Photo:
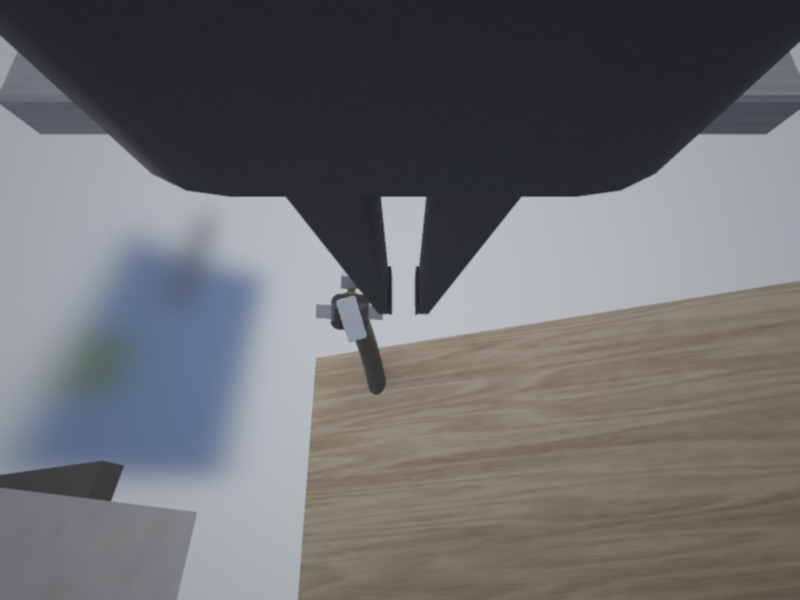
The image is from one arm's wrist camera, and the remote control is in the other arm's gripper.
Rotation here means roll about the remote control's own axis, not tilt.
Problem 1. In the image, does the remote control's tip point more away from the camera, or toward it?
toward
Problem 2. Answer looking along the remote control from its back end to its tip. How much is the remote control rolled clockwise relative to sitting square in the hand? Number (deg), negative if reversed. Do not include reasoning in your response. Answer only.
18
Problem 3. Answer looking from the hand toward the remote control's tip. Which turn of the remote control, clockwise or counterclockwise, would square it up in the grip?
counterclockwise
